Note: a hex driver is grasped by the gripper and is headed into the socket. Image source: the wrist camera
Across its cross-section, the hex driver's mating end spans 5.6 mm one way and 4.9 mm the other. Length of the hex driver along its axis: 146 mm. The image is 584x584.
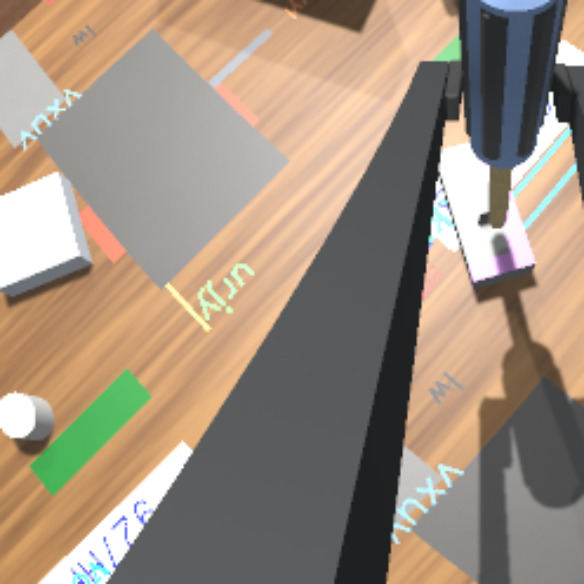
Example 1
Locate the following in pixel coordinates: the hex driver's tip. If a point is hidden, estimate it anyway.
(497, 221)
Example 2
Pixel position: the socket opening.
(487, 221)
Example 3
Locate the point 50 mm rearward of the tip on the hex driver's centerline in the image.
(501, 172)
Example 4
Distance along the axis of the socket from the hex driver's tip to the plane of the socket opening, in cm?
Can't tell exactly at this size: about 0.00 to 2.60 cm. A closer look would settle it.
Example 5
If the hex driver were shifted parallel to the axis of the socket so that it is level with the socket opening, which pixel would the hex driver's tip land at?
(496, 230)
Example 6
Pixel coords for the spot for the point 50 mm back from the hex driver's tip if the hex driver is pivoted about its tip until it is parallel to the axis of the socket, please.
(504, 163)
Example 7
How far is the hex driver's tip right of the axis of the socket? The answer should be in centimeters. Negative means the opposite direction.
0.31
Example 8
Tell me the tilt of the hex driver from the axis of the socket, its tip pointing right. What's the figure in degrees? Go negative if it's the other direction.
1
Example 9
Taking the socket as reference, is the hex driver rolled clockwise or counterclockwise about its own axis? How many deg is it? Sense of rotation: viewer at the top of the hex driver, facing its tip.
Hard to tell from this view: somewhere between 35° clockwise and 3° clockwise. A closer look or another angle would help.
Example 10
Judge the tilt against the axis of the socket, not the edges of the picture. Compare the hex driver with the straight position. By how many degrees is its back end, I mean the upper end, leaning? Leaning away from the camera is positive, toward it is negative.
-3°
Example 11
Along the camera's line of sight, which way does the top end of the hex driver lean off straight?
Toward the camera
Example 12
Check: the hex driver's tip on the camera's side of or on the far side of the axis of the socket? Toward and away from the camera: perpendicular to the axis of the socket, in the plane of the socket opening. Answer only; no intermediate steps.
Camera's side
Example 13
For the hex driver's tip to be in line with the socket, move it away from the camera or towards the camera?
Away
